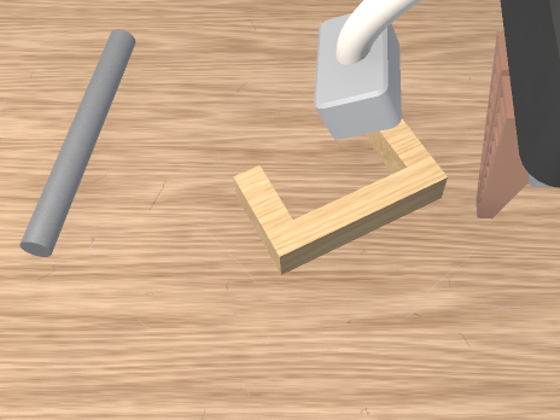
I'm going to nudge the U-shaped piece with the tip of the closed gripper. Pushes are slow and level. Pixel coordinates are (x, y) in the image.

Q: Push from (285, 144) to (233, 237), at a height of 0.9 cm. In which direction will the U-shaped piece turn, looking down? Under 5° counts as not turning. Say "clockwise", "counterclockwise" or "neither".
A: counterclockwise
